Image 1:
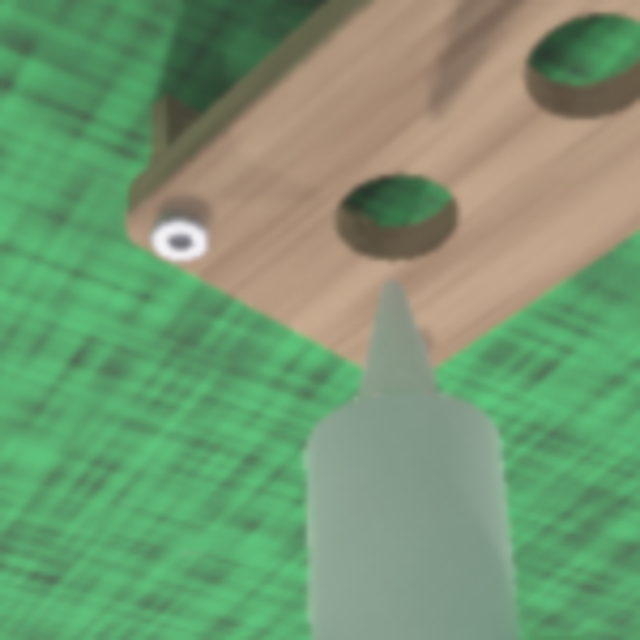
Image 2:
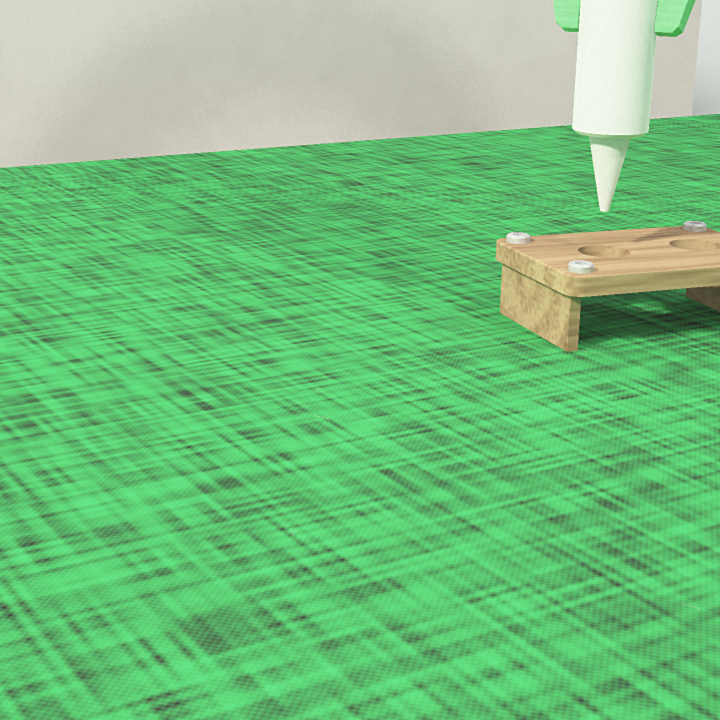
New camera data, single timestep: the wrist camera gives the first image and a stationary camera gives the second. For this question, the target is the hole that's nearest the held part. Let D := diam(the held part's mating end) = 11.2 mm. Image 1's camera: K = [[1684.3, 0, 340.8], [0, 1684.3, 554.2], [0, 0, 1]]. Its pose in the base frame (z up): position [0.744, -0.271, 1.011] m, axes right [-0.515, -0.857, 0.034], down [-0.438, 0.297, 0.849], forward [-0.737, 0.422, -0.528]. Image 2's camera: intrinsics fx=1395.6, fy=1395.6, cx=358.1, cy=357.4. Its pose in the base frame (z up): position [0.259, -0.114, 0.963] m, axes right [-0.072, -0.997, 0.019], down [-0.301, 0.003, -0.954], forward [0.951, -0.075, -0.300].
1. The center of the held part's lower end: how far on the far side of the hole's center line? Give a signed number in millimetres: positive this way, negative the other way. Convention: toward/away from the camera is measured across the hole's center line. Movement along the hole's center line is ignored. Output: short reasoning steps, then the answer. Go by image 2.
Image 2: tip at (604, 210), hole at (604, 251)
Image 1: tip at (392, 286), hole at (396, 218)
Let g be the gap along the axis, d the offset away from image 2's camera, and s the offset to the right in image 2
s ≈ -0.7 mm
In image 2 it looks 10.8 mm out along the axis: 0.98 g + 0.22 d = 10.8
In image 1 it looks 7.1 mm out along the axis: 0.73 g - 0.67 d - 0.14 s = 7.1
Solving: g = 10.7 mm, d = 1.3 mm
Answer: 1.3
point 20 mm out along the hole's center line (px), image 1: (406, 359)
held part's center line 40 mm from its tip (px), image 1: (413, 608)
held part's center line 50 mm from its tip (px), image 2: (618, 17)
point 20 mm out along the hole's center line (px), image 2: (609, 177)
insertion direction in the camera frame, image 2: [-0.02, 0.95, 0.30]
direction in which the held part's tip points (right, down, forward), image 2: [-0.02, 0.95, 0.30]
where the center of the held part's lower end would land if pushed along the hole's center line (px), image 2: (601, 250)
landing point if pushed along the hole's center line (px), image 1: (387, 212)
